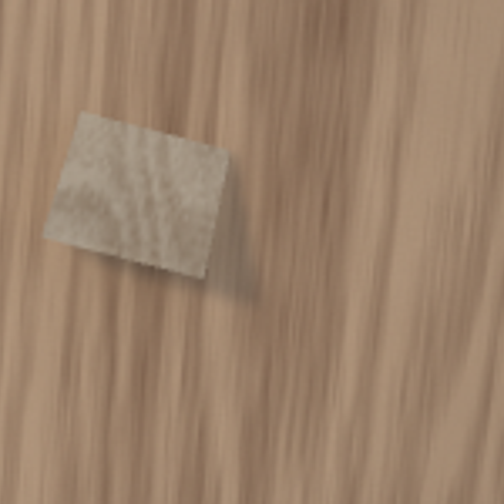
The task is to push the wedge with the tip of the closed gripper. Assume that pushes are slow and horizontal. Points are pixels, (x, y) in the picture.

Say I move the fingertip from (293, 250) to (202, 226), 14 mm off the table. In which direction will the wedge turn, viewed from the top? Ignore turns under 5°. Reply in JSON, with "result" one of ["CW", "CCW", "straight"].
{"result": "straight"}
